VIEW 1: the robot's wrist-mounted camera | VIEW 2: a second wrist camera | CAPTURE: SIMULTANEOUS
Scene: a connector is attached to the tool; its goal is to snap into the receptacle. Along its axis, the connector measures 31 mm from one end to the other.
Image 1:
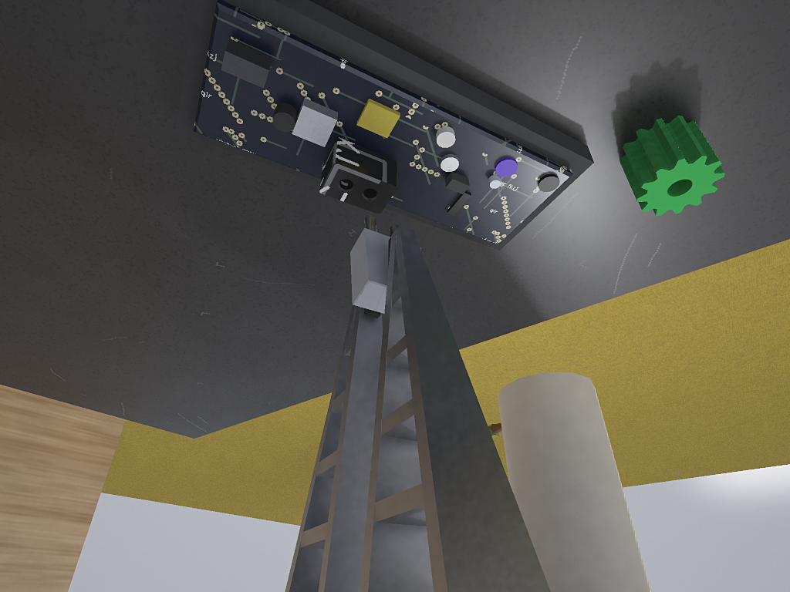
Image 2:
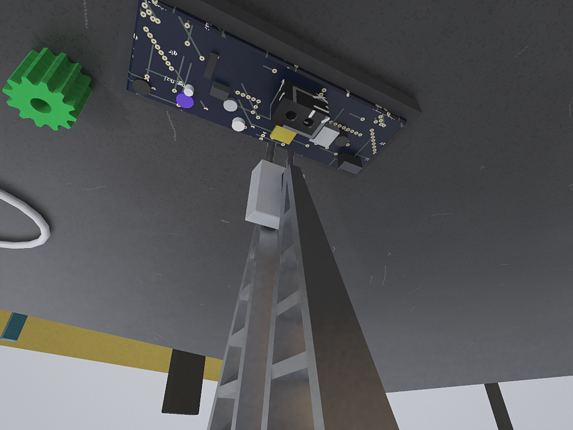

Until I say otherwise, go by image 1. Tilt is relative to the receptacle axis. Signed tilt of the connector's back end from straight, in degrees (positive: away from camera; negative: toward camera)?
-9°
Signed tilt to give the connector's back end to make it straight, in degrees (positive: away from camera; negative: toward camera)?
+9°
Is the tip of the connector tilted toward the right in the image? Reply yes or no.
no
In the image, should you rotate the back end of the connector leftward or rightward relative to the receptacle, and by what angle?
Leftward, 4°
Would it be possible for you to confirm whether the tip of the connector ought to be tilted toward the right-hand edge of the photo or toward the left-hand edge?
It ought to be tilted toward the right-hand edge.
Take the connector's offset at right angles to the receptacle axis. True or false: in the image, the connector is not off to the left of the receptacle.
True
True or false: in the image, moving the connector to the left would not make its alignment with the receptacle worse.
True
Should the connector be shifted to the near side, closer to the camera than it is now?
No
